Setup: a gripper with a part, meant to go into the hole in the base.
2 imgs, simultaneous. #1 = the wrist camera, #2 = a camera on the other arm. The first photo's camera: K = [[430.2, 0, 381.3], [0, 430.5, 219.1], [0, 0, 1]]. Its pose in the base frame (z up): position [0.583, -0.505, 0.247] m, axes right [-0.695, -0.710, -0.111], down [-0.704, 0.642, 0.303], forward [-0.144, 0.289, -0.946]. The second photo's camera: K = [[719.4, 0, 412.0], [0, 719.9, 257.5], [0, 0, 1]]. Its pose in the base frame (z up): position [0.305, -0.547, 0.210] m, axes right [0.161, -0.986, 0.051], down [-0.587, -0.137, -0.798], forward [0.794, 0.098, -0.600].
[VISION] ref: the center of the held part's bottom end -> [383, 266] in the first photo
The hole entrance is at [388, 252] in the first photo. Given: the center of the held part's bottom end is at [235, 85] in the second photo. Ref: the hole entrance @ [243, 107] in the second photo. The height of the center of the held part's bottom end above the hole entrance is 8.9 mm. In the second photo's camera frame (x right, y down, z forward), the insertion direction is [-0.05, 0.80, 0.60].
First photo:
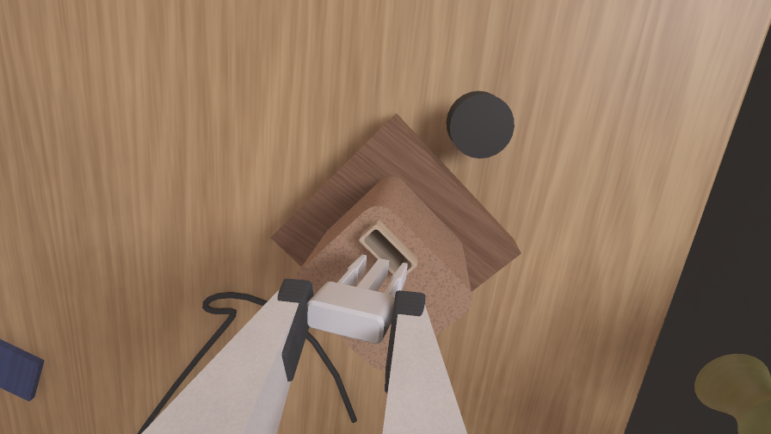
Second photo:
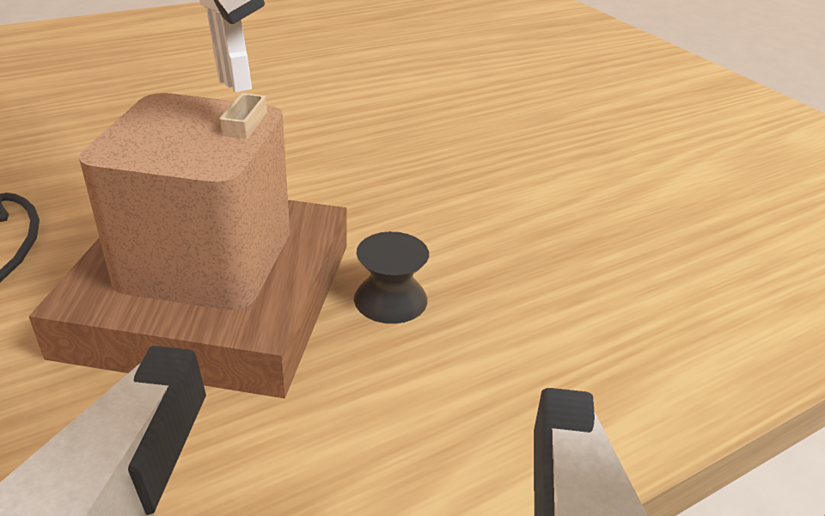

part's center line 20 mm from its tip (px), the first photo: [367, 289]
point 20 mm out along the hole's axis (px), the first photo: [382, 274]
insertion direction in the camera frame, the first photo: [0.11, -0.30, 0.95]
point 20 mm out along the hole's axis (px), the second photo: [238, 56]
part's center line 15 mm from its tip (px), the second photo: [228, 44]
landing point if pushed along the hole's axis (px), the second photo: [237, 107]
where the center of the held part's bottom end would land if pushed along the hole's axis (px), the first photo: [386, 257]
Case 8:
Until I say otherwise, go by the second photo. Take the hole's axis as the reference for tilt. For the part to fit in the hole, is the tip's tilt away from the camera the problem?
No
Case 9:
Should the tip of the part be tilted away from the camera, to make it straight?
Yes
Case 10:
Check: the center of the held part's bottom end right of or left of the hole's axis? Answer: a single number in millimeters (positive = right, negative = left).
-2
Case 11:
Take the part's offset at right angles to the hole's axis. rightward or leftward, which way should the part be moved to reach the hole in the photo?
rightward
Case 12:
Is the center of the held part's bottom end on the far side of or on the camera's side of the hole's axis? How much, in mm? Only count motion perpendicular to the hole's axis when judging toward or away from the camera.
0 mm
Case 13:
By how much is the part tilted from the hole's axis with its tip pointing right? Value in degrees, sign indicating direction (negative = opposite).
4
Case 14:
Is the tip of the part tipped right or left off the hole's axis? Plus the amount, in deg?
4° right
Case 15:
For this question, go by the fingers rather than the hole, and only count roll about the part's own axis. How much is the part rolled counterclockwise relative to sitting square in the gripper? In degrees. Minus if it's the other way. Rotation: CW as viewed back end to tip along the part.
-1
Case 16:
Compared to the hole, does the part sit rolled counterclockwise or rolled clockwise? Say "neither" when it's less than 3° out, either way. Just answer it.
counterclockwise
